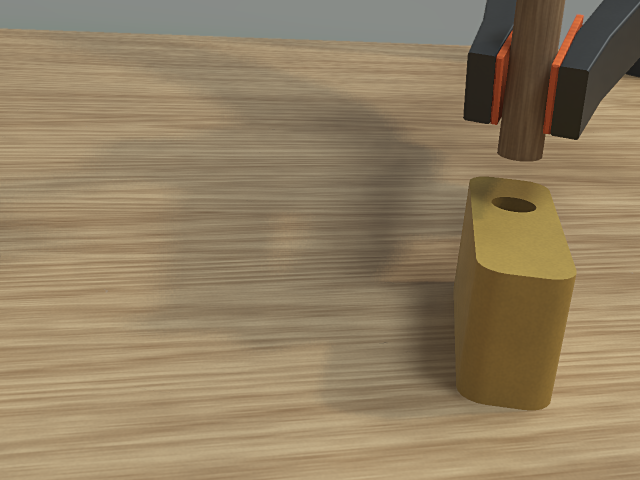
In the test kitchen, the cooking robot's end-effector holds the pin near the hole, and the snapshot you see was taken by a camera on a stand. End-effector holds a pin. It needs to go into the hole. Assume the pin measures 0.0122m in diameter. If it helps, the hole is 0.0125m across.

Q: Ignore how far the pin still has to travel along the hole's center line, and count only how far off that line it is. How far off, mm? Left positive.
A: 1 mm

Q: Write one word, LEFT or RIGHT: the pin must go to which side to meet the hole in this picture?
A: RIGHT

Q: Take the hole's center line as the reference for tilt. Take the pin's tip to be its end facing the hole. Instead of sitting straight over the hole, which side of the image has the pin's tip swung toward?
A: Right
